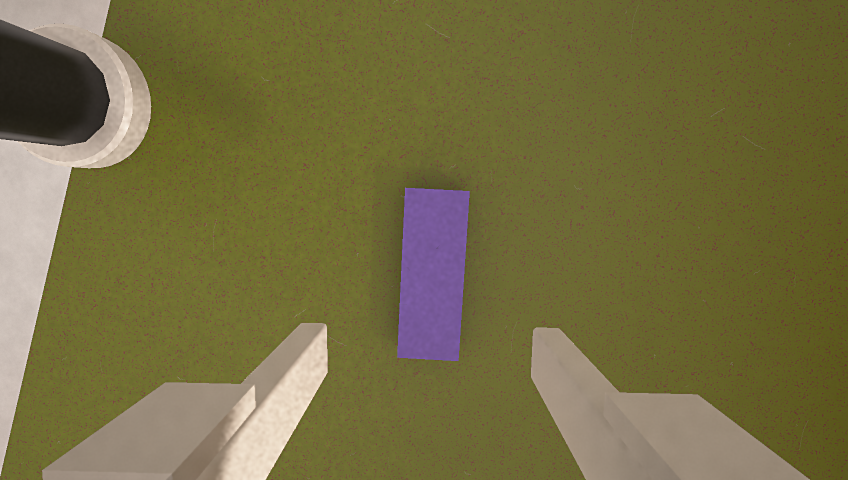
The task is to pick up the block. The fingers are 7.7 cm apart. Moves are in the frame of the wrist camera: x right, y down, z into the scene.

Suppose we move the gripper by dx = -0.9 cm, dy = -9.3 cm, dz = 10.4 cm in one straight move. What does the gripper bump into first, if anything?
Nothing
